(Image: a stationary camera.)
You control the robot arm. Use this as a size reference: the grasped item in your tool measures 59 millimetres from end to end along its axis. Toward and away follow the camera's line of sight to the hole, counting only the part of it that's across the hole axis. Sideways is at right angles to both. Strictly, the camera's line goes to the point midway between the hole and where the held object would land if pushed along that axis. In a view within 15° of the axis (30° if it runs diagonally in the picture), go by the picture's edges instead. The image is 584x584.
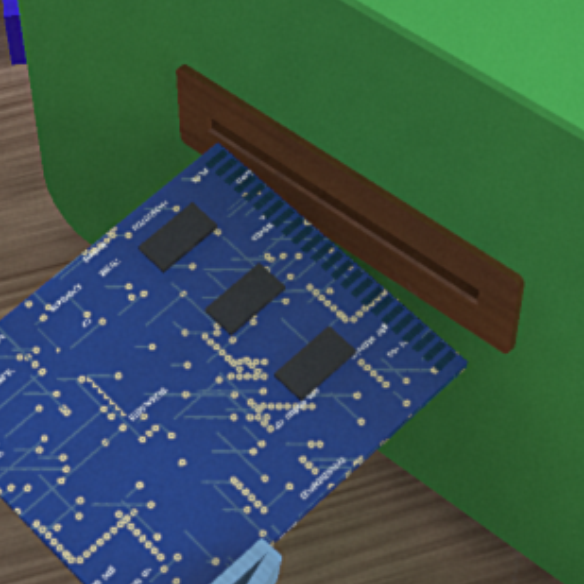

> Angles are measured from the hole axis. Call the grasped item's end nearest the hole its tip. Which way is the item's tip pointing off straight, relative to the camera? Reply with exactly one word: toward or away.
toward
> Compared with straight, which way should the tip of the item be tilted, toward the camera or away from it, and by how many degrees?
Away from the camera, 11°
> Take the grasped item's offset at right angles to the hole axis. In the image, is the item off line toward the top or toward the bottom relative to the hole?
Toward the bottom
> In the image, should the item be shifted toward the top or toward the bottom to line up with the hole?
Toward the top
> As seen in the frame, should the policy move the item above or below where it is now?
Above
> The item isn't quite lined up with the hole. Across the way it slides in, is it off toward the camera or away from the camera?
toward
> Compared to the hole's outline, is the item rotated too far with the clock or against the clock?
with
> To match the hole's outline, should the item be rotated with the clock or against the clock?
against
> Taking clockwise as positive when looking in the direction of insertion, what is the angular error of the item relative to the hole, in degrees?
8°
